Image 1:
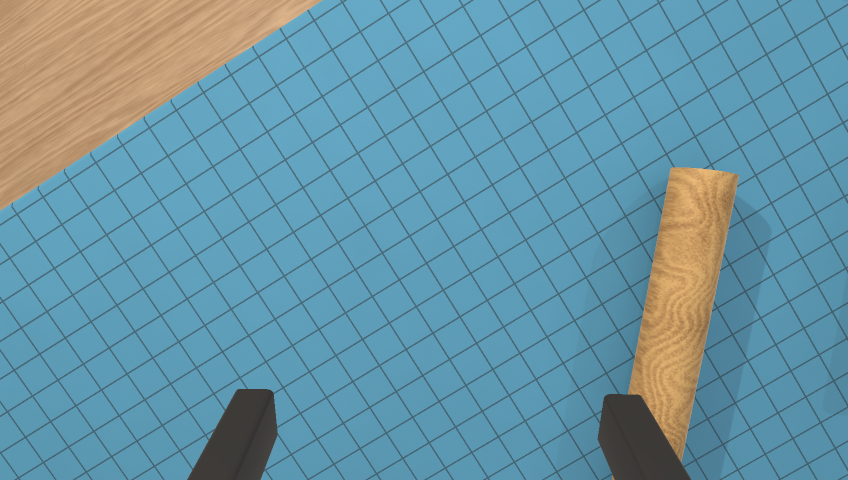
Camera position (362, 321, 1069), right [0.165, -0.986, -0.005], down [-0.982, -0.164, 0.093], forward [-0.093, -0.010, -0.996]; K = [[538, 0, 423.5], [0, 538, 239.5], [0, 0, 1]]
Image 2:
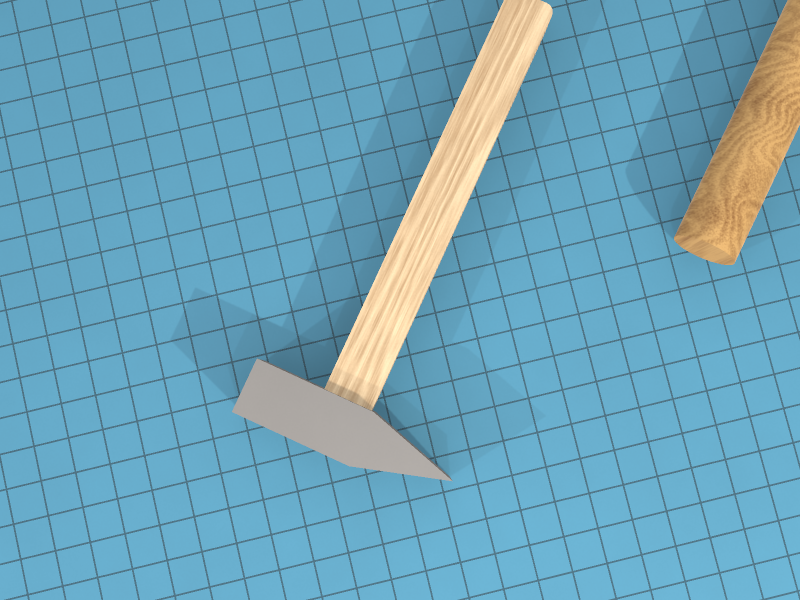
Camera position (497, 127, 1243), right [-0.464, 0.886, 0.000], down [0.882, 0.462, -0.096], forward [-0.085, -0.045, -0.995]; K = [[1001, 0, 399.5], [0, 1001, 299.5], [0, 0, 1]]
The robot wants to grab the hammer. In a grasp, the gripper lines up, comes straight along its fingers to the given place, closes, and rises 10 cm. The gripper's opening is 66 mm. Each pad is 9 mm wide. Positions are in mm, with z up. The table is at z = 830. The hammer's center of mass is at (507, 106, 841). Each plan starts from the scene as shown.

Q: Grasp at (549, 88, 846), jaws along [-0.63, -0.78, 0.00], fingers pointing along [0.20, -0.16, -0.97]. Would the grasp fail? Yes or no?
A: Yes

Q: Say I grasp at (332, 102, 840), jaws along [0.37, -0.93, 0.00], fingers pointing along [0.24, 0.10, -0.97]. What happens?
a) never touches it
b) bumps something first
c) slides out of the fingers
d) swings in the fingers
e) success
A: d

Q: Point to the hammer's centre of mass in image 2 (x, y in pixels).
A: (343, 395)
